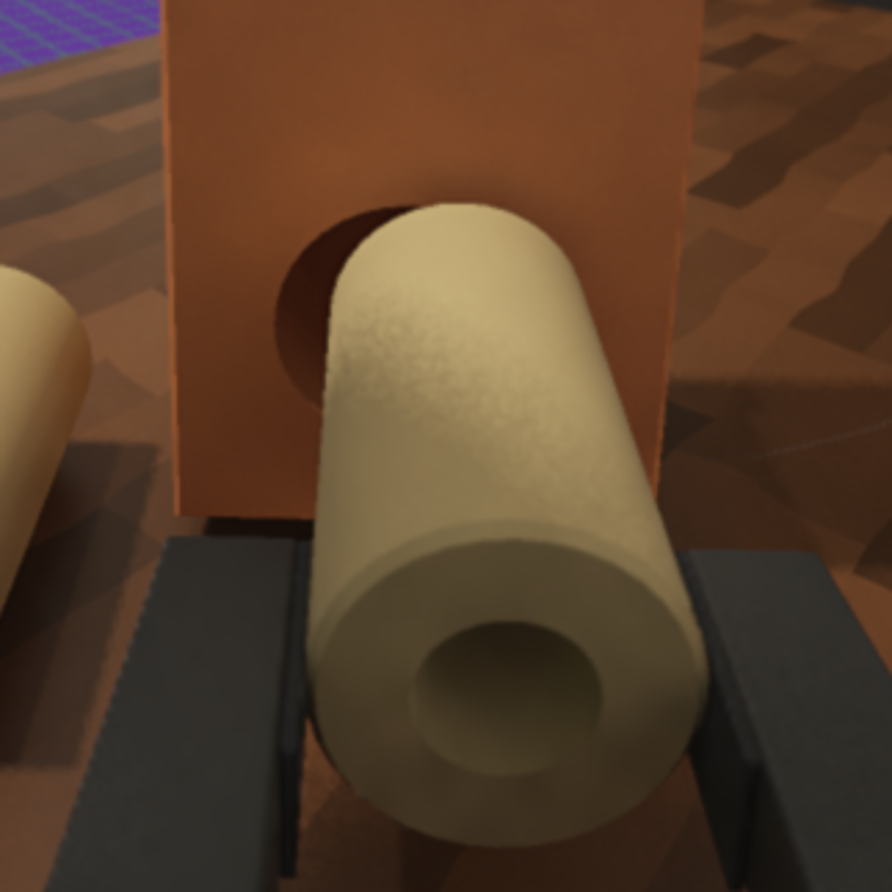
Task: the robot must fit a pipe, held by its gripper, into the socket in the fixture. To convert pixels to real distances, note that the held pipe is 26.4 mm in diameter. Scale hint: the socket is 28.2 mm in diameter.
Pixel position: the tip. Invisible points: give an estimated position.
(457, 320)

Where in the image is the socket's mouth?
(405, 327)

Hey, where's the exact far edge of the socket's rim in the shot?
(417, 440)

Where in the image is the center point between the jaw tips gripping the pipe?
(488, 601)

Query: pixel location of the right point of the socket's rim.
(537, 316)

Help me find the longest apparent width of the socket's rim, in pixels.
263 px

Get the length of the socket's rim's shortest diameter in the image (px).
234 px

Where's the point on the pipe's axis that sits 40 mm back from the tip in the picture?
(497, 633)

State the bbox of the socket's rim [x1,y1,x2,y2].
[275, 206, 537, 440]

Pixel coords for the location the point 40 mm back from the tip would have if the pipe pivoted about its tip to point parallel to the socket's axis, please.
(500, 629)

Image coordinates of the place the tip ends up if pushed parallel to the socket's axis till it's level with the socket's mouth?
(455, 306)

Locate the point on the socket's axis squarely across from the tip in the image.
(406, 341)

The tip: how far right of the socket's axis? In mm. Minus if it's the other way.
+5.5

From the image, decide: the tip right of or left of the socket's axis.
right
